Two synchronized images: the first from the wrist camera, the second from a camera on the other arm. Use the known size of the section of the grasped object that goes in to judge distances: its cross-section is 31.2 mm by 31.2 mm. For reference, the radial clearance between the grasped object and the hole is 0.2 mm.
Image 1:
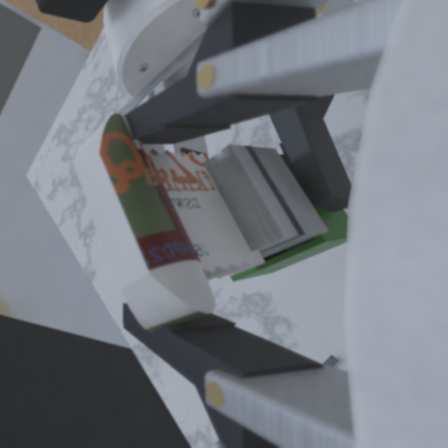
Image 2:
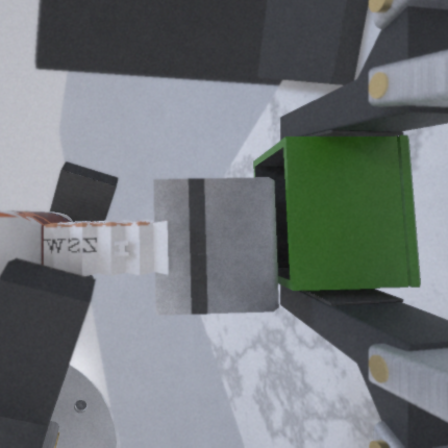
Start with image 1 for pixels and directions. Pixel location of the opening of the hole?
(248, 219)

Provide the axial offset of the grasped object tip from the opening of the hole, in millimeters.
3

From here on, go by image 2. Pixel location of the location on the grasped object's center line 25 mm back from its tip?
(169, 241)

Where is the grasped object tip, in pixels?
(261, 239)

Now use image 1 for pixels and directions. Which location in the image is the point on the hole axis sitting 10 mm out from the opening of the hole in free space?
(233, 221)

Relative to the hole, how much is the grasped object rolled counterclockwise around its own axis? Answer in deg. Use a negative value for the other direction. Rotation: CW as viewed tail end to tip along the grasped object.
-2

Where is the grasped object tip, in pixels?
(259, 210)

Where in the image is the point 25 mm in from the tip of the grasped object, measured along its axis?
(218, 212)

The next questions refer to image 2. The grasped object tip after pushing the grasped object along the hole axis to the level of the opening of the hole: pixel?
(271, 239)

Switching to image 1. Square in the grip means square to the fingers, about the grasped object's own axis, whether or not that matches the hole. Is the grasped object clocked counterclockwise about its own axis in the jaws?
yes

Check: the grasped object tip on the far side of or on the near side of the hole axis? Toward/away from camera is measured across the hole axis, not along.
near side

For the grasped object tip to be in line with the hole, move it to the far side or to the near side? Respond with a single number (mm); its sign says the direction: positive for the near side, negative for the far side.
-6

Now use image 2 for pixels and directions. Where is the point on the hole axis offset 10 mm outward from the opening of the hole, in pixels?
(233, 215)

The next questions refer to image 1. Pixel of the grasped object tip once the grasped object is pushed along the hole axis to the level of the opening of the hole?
(263, 209)

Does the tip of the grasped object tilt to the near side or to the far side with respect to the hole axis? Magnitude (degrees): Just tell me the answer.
0°

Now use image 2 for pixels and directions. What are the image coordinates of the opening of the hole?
(269, 214)

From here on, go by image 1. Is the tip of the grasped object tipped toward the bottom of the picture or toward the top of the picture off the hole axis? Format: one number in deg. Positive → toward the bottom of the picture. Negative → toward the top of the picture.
0
